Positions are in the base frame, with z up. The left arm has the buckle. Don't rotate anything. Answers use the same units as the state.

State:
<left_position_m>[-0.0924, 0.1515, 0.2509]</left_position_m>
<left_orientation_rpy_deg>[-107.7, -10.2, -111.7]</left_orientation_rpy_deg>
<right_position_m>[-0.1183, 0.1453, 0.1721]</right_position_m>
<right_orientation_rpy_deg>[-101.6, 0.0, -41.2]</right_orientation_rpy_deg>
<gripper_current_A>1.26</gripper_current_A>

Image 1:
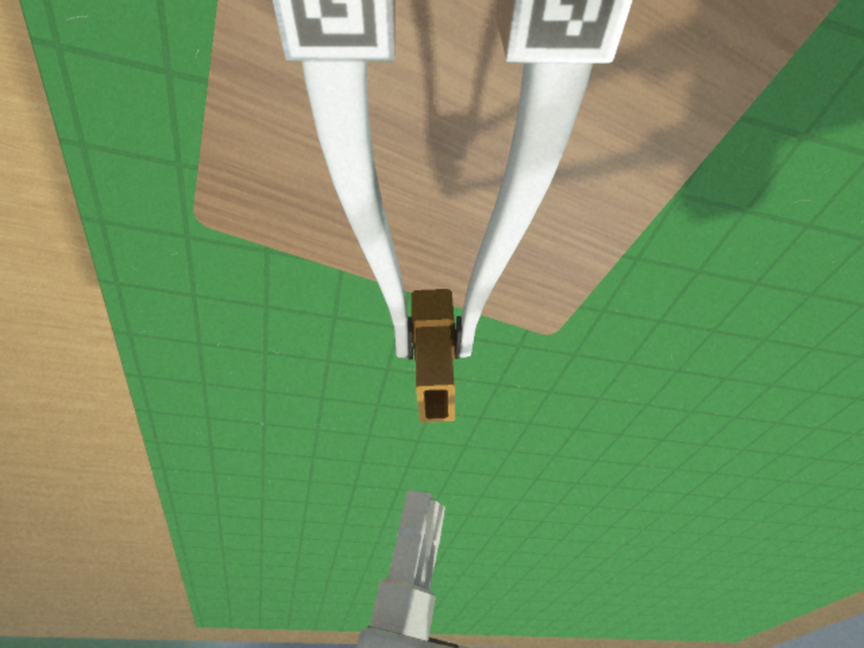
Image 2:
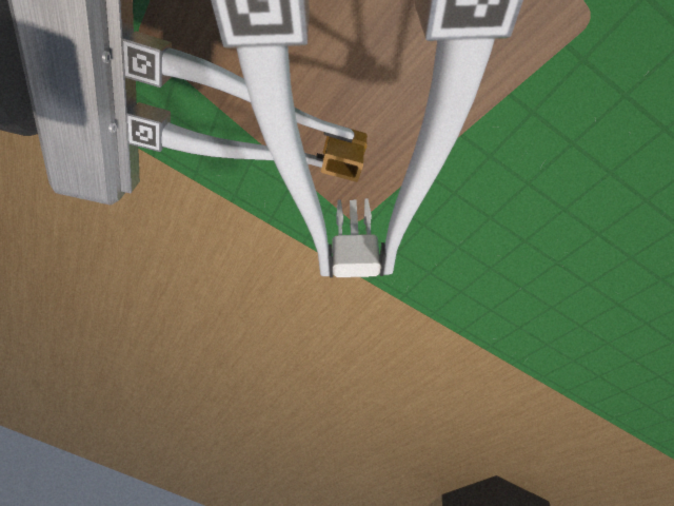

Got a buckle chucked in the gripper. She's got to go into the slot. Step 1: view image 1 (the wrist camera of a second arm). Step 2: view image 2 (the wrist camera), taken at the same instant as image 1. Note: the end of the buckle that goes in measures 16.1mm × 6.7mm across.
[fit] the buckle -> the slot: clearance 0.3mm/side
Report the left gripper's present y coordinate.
0.1515

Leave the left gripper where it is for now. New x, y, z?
[-0.0924, 0.1515, 0.2509]
